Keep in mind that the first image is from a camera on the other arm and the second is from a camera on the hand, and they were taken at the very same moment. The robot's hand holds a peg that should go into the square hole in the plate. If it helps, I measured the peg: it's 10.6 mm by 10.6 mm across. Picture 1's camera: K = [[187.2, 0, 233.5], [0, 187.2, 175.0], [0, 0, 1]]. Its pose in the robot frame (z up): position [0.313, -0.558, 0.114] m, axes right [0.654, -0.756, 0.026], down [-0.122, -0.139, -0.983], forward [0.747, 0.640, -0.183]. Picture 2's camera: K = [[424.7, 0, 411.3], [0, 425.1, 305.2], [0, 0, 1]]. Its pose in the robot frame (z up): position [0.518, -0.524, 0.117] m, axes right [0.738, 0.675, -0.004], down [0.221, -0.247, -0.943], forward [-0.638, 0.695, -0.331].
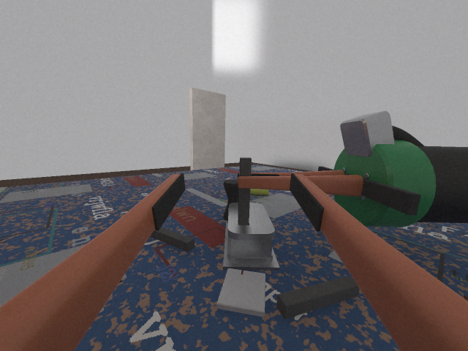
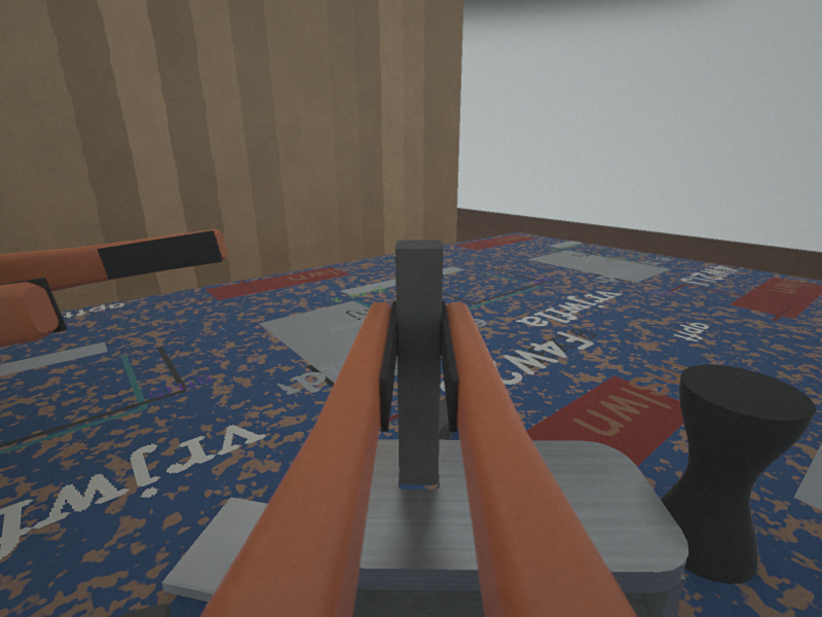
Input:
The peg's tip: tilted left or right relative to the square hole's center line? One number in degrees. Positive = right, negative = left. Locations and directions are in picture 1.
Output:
0
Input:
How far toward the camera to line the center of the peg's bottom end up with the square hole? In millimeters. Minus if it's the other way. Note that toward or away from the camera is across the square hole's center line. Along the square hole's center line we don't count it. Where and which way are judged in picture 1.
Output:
0.0
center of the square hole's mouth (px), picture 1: [243, 222]
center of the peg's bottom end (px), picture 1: [243, 221]
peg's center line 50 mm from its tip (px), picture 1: [245, 172]
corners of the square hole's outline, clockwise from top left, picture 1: [237, 220], [248, 220], [249, 225], [238, 225]
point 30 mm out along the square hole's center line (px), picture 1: [244, 193]
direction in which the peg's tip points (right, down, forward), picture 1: [-0.03, 0.98, 0.18]
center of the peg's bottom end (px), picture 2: [418, 471]
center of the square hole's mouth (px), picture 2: [418, 474]
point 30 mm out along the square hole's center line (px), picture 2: [419, 379]
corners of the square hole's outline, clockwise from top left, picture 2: [399, 460], [438, 461], [439, 489], [397, 489]
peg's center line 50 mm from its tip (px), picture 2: [419, 301]
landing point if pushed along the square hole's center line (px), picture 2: [418, 473]
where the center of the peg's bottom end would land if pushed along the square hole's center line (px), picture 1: [243, 222]
